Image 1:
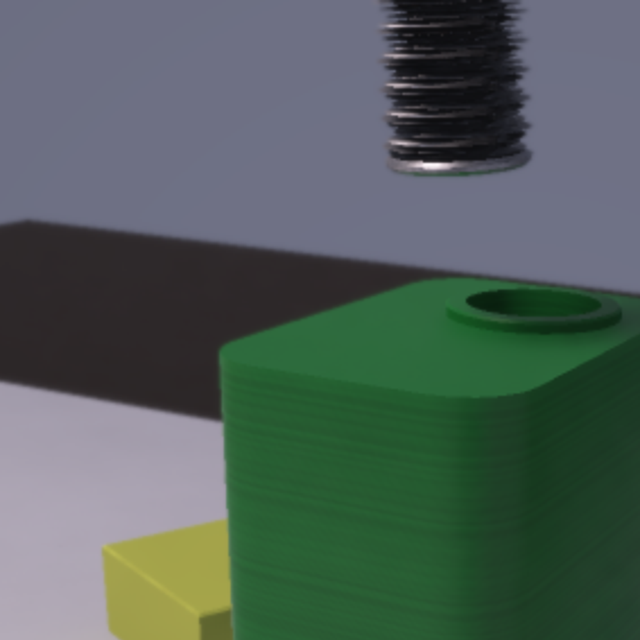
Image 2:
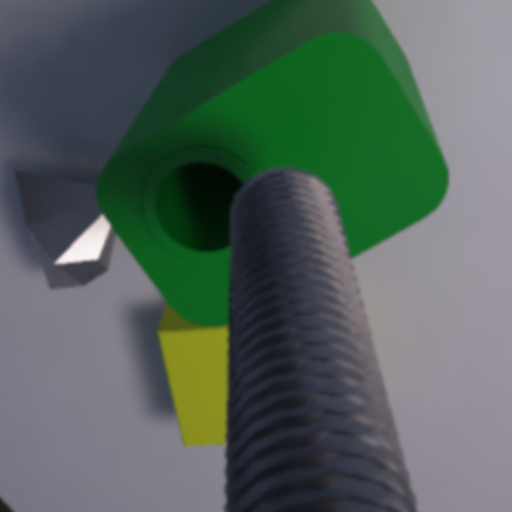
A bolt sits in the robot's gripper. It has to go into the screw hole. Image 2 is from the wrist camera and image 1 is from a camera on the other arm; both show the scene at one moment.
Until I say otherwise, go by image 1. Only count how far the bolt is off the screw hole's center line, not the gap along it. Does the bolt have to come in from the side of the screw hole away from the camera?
No
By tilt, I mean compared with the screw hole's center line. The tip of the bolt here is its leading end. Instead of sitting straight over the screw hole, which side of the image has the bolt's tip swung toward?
Right
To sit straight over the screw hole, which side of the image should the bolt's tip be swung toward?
Left
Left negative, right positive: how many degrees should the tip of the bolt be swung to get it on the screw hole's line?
-3.9°
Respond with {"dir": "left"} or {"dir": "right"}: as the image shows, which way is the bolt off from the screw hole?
{"dir": "left"}
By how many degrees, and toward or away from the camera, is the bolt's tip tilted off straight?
2.4 degrees, away from the camera.
